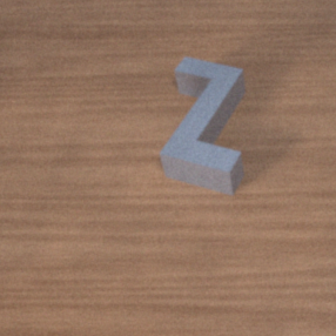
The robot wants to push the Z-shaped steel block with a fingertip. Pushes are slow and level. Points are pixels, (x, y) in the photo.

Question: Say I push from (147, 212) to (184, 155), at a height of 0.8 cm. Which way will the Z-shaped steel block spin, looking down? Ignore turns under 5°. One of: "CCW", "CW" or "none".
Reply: none
